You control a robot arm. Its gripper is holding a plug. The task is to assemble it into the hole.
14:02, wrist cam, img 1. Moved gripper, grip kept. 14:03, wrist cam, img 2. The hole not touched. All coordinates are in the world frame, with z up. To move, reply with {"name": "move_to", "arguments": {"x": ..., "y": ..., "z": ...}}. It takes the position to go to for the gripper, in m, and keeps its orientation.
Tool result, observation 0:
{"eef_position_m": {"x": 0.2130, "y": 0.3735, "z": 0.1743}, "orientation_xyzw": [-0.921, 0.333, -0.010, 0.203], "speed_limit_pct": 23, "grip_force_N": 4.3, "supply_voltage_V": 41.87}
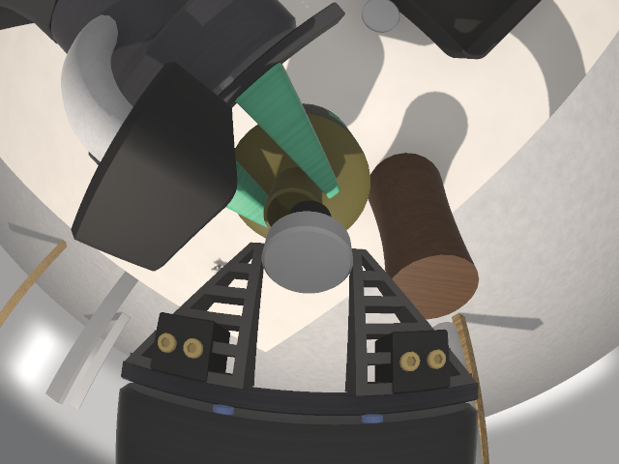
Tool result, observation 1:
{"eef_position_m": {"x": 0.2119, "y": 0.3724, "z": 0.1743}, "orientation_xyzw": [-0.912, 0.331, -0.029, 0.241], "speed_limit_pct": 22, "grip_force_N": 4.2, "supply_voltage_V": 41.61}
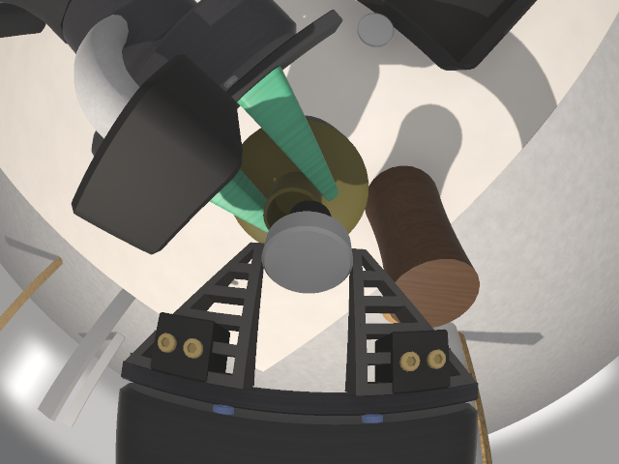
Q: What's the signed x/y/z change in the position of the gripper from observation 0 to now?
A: {"x": -0.0011, "y": -0.0011, "z": 0.0000}
